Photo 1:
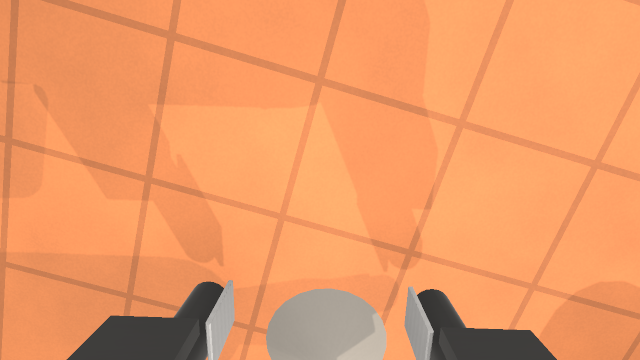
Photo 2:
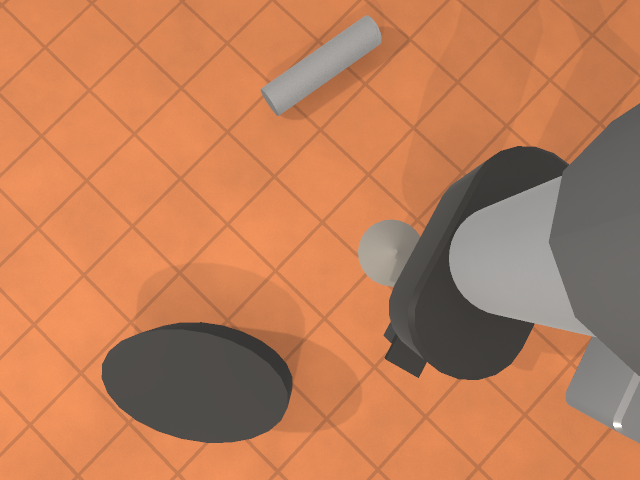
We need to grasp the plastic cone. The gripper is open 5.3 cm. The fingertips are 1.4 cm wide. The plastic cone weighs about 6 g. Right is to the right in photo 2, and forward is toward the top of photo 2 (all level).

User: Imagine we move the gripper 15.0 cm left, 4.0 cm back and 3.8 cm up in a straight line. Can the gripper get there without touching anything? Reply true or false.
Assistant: false
